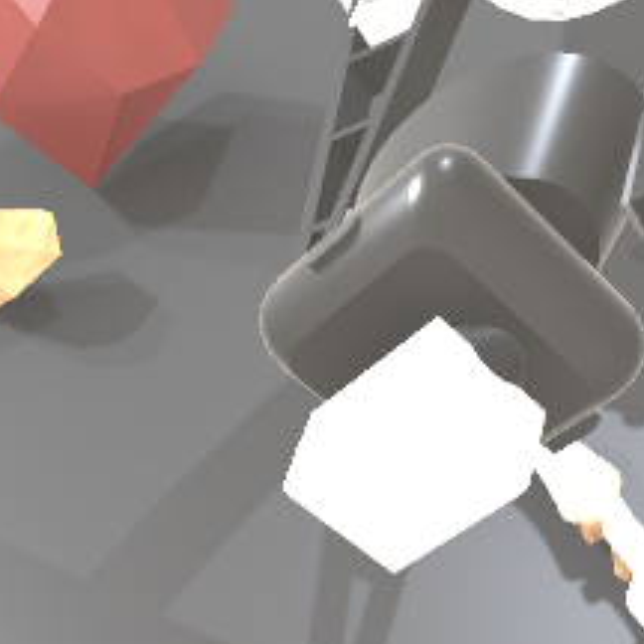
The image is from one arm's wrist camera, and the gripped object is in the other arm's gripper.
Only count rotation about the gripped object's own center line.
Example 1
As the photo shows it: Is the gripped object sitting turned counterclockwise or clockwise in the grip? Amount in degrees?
15 deg counterclockwise
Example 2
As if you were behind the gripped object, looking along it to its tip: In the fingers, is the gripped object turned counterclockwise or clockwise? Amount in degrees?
15 deg clockwise
